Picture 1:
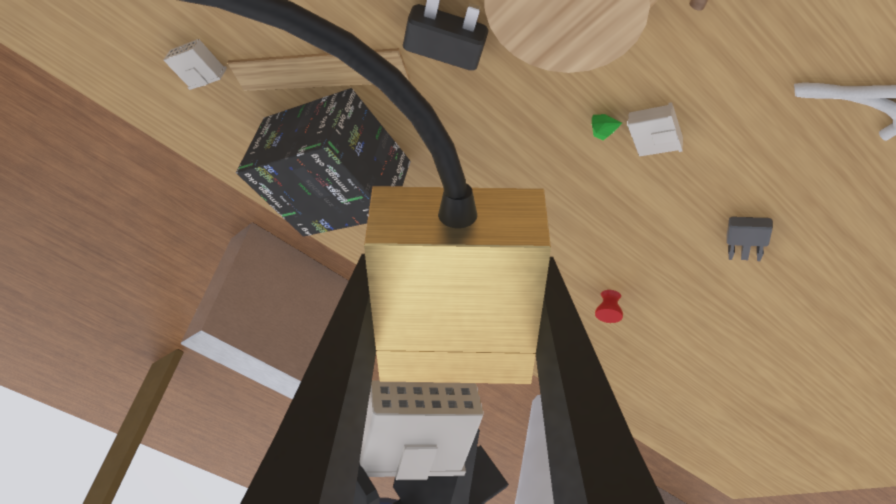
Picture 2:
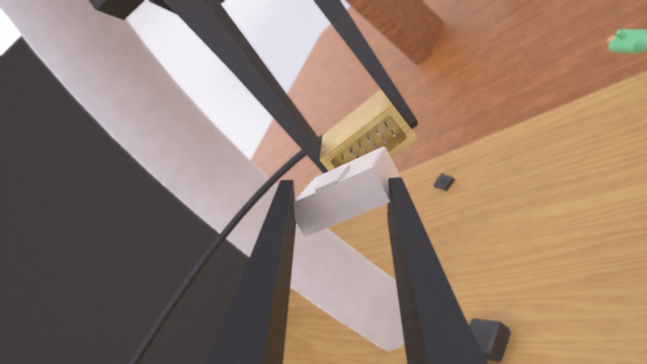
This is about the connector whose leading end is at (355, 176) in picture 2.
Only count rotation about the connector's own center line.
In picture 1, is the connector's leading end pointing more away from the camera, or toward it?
Toward

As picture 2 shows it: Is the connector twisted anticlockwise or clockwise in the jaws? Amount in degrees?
Anticlockwise, 28°
